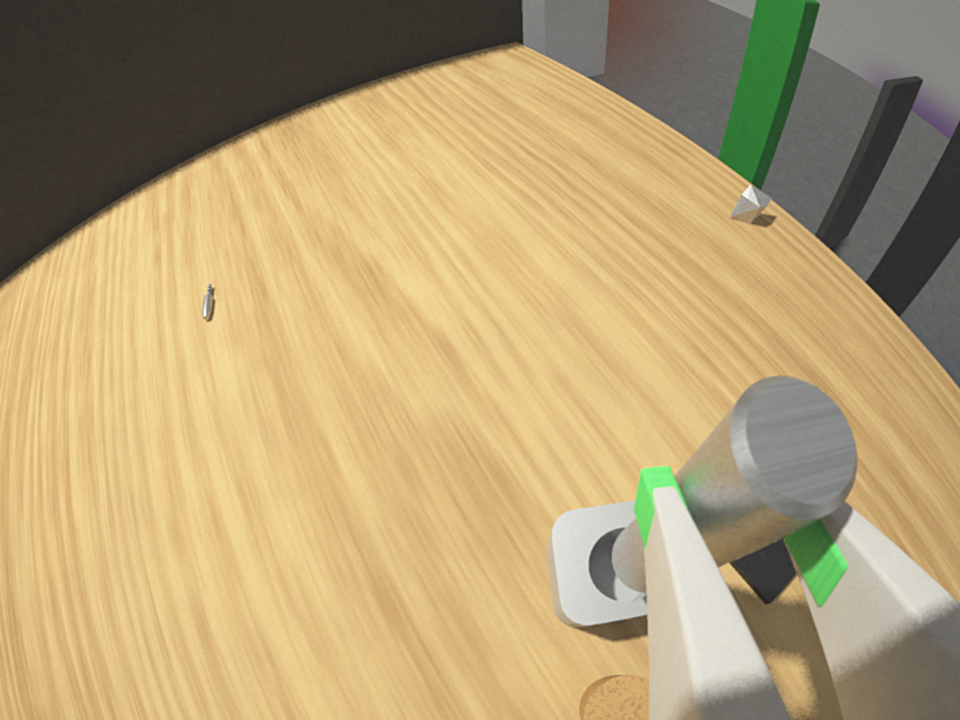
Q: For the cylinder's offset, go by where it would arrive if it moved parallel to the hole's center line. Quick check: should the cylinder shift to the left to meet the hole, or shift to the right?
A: It should shift to the left.
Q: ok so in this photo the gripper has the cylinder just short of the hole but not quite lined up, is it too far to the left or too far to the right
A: too far to the right
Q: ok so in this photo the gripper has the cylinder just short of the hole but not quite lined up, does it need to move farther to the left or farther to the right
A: farther to the left
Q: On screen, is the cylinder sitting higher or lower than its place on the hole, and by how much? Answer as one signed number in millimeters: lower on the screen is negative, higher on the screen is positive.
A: -2.2 mm
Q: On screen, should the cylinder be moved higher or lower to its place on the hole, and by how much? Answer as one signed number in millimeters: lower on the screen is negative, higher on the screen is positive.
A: +2.2 mm
